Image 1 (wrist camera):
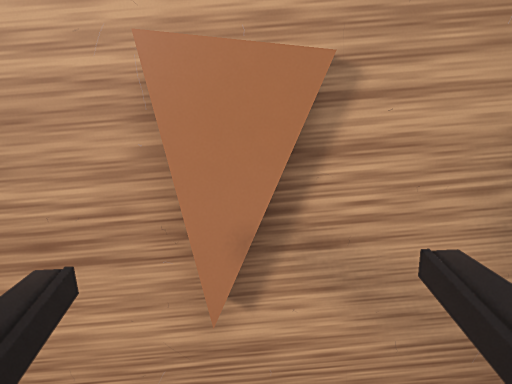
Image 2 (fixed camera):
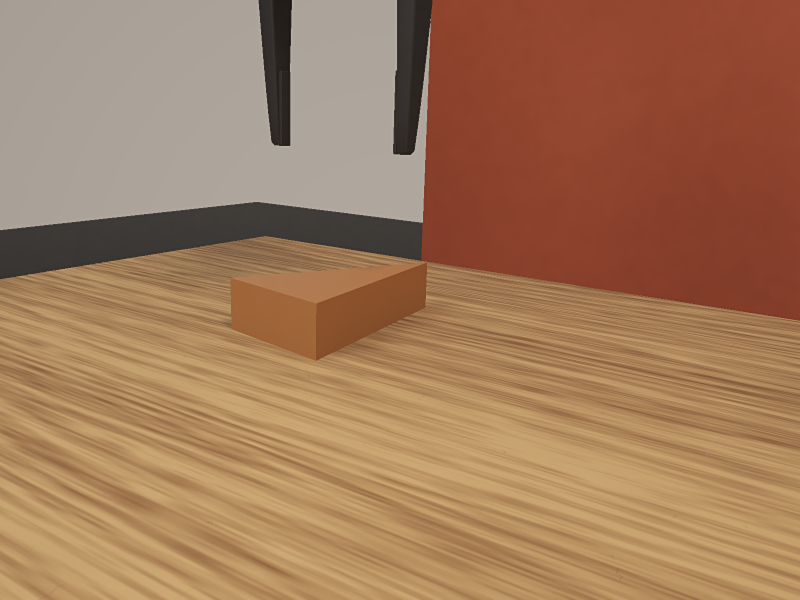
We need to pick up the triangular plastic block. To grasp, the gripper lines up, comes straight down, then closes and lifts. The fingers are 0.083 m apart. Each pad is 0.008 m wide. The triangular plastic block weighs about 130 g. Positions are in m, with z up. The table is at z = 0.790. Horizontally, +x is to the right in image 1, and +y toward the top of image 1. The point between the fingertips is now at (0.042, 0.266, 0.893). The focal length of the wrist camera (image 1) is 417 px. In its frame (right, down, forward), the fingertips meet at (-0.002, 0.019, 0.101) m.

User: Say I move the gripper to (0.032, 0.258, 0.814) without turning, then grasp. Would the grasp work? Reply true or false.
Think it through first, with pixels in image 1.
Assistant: Open fingertips: (123, 201) and (318, 192)
Their height above the table: 0.024 m
Way in: clear.
The fingers overlap it by 0.006 m from their tips.
Width at the pads: 0.039 m
Once gripped, the pads press on it about 15° from head-on.
Weight: about 130 g
Center of mass: (228, 143), 0.022 m horizontally from the middle of where it's gripped
The pads can hold that.
Answer: true

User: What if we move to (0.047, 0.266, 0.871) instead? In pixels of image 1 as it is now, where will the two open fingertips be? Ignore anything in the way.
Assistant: (122, 240) and (404, 227)

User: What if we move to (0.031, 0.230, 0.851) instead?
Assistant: (102, 306) and (329, 294)
